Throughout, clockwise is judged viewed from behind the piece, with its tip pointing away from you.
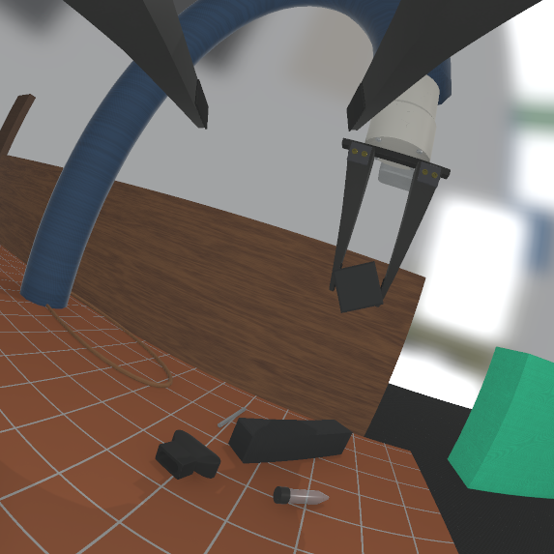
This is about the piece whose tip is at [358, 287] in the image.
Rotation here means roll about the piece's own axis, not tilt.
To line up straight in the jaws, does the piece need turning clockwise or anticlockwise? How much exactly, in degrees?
anticlockwise, 31.2 deg
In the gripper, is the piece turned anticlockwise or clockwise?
clockwise
